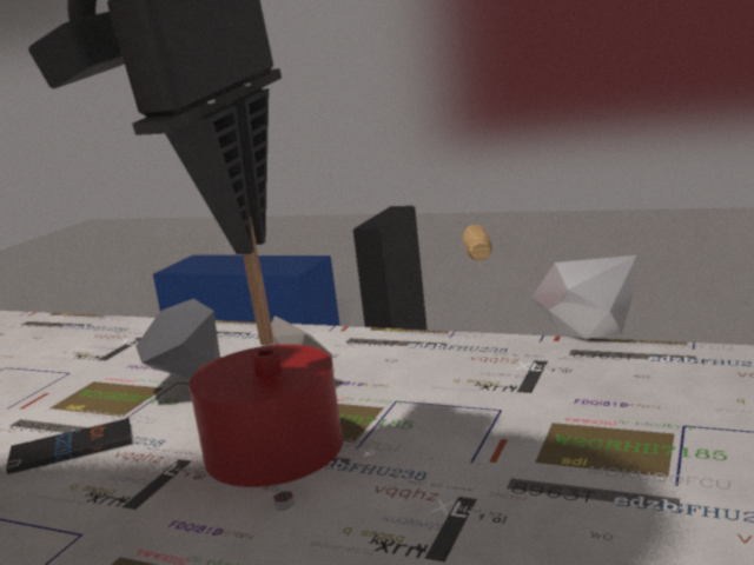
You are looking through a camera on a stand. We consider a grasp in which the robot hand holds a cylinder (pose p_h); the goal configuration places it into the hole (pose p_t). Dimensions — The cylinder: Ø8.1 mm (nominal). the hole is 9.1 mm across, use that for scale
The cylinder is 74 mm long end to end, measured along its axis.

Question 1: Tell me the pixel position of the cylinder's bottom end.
[267, 342]
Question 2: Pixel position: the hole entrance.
[265, 352]
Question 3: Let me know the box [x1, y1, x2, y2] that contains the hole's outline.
[257, 349, 273, 355]
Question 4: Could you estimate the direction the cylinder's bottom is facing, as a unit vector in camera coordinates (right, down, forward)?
[0.13, 0.94, 0.33]
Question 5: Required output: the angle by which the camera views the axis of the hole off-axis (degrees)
69
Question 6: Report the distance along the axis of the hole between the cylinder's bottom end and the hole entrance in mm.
5.1 mm
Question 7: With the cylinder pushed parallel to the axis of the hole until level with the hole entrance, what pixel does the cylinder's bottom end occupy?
[268, 350]
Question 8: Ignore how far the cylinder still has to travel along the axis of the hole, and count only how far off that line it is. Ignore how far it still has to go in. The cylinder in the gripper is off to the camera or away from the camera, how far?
Away from the camera, 2.9 mm.
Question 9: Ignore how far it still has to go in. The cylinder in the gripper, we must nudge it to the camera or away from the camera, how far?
To the camera, 2.9 mm.
